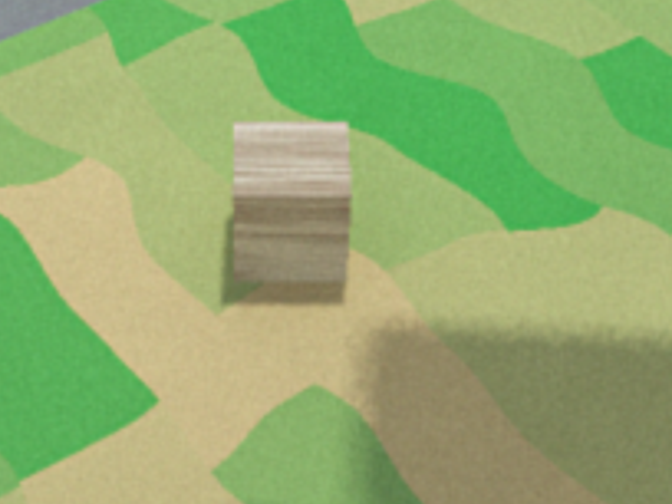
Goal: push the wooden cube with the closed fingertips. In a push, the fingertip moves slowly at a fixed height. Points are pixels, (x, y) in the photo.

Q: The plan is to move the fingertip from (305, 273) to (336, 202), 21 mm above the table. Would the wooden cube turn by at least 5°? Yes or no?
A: Yes
